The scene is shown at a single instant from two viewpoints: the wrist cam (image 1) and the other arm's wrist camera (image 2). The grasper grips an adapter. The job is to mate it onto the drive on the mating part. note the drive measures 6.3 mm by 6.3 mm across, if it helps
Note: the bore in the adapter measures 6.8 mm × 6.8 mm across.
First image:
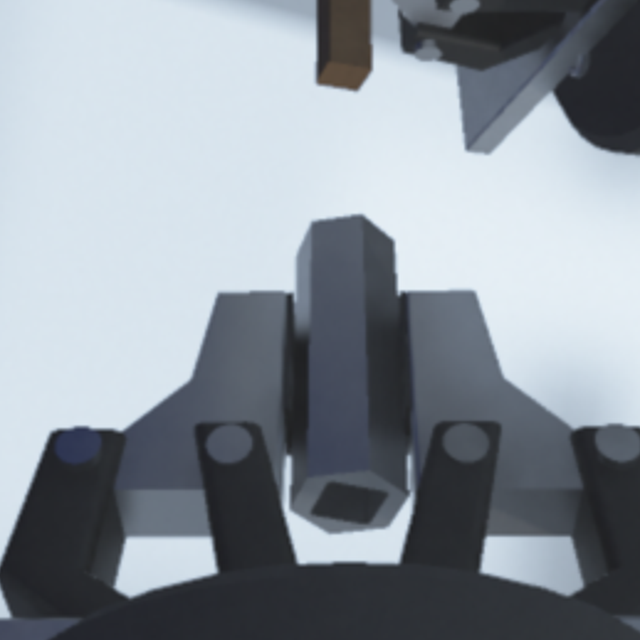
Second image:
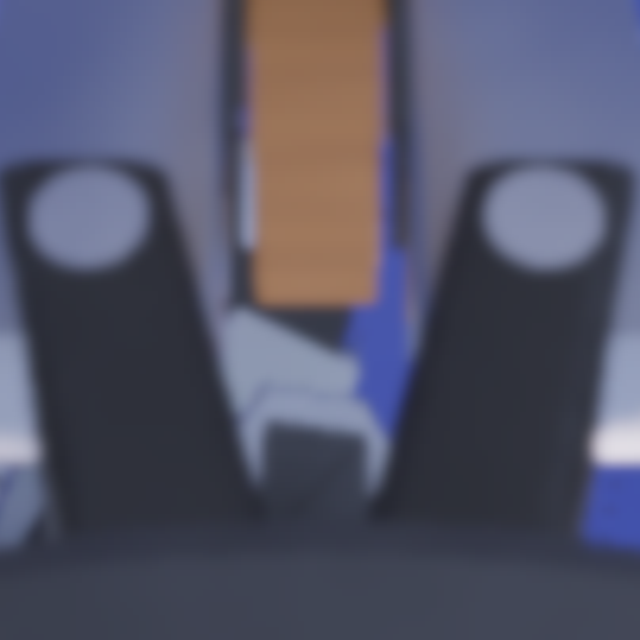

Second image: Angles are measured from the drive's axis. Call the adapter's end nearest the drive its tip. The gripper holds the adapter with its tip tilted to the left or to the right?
The tip is tilted to the right.
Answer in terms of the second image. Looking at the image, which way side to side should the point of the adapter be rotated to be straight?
Left
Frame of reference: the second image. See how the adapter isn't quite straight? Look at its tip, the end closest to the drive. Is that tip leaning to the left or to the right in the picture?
Right
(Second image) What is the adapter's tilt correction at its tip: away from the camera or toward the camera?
The tip needs 7° away from the camera.
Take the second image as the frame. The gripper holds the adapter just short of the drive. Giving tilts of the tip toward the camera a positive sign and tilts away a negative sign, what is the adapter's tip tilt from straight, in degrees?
+7°
